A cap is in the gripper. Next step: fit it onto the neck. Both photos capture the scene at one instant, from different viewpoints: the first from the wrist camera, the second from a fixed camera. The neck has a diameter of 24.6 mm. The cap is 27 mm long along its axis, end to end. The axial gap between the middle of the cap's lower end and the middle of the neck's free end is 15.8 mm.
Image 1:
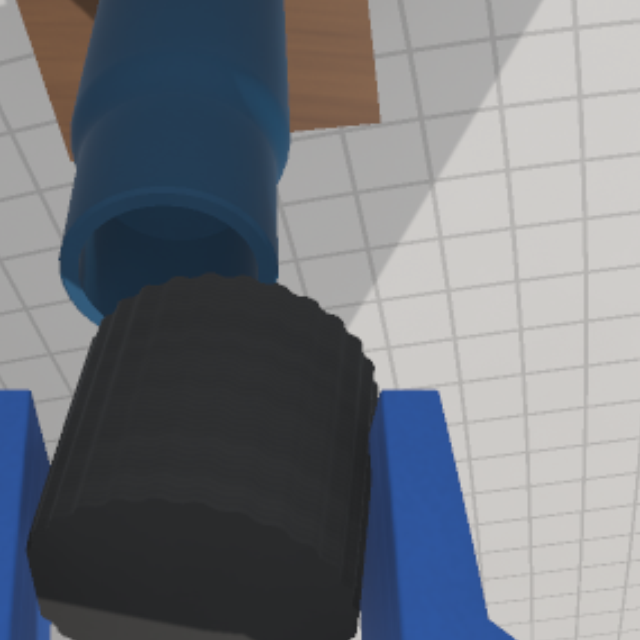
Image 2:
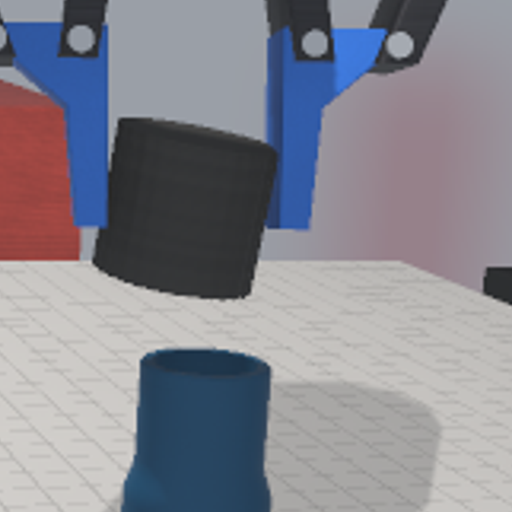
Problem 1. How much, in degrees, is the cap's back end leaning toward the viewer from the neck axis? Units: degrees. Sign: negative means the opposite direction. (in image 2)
1
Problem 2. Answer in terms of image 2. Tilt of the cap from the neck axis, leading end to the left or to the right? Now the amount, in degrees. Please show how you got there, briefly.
Leading end at (171, 276)
20 mm back along its center line: (192, 171)
If it were straight, that would be at (178, 168)
The difference has a component of 14.0 px to the right
At about 5.5 px/mm, that's 14.0 / 5.5 = 2.5 mm
Its back end leans asin(2.5 / 20) = 7° that way, so its leading end points to the left
=> Left, 7°
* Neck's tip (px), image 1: (167, 275)
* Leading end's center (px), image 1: (231, 385)
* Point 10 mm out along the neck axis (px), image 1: (162, 339)
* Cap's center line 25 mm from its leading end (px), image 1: (190, 590)
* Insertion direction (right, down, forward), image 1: [0.05, -0.81, 0.58]
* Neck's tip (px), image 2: (206, 362)
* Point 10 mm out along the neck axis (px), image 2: (209, 309)
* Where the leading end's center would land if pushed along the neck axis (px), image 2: (166, 359)
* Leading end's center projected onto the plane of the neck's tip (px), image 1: (234, 280)
